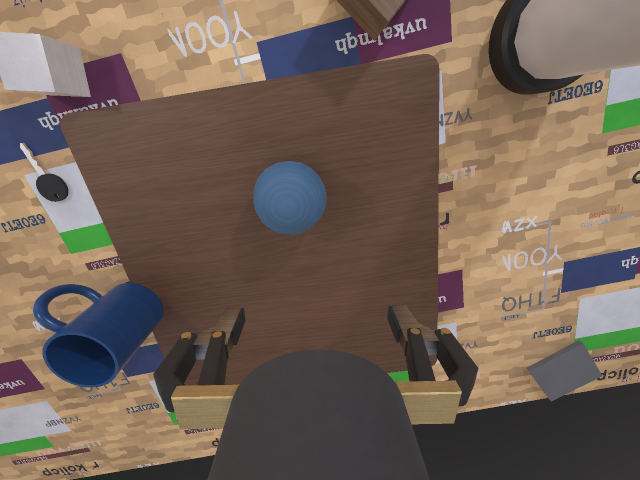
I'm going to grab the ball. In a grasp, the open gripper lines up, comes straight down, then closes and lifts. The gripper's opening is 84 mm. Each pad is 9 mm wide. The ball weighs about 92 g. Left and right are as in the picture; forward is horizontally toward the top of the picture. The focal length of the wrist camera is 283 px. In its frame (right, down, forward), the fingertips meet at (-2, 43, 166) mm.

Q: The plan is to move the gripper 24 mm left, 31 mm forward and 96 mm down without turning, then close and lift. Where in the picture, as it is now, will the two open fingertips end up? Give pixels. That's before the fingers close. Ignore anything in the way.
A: (239, 215) and (336, 214)

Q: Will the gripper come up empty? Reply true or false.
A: true
